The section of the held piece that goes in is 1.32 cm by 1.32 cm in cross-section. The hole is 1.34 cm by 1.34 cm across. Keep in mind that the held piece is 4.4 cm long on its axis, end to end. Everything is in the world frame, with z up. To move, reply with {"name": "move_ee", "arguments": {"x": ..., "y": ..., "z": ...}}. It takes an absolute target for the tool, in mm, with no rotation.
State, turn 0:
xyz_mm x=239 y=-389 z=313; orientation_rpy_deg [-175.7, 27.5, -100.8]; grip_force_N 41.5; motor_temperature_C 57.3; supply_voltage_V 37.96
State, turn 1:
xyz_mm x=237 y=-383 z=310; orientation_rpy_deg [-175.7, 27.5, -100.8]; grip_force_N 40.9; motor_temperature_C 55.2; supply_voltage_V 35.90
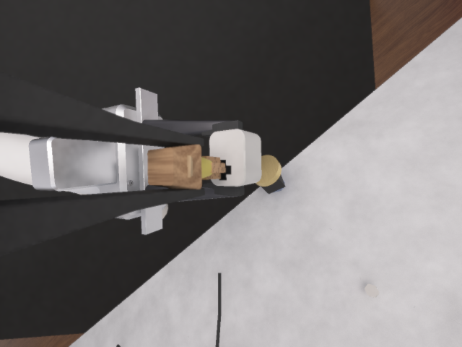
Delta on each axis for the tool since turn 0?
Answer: x=-2 y=6 z=-3
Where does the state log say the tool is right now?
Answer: x=237 y=-383 z=310
